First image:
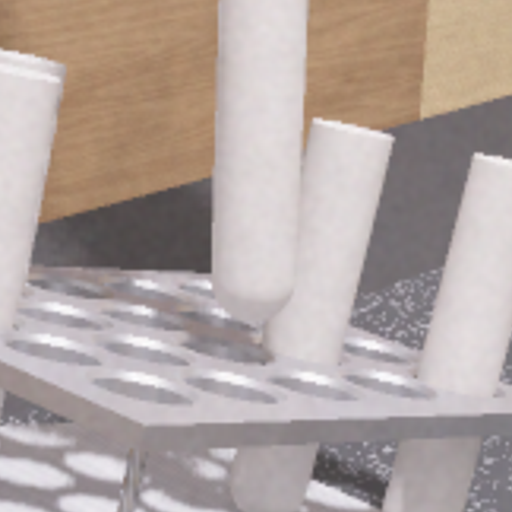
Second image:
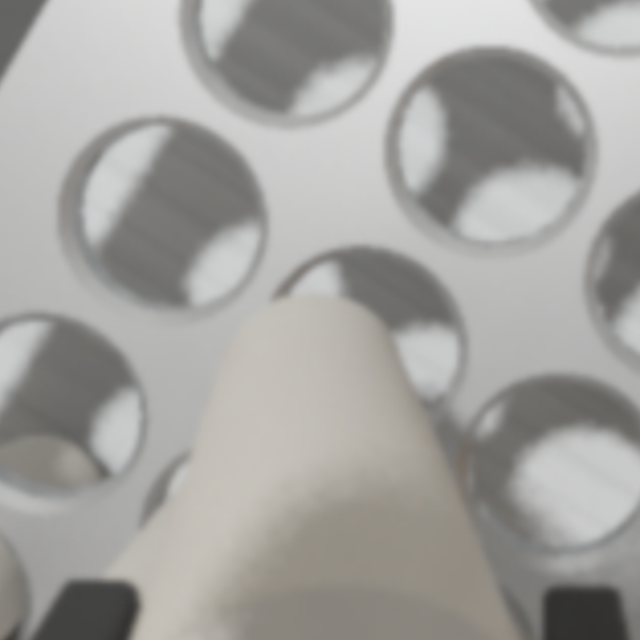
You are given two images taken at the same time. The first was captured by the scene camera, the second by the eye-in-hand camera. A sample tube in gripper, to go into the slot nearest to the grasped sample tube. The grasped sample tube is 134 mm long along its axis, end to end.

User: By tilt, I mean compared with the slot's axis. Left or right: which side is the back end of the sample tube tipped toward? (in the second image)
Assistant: Right

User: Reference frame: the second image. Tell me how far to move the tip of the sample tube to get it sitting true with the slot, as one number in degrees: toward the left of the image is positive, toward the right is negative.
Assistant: -11°

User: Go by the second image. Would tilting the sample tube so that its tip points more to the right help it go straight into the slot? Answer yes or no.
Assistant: yes

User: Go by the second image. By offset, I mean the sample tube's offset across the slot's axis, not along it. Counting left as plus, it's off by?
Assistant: 6 mm

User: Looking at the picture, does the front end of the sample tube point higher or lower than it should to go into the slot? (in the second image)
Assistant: lower

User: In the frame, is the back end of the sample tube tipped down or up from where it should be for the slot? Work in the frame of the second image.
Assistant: up
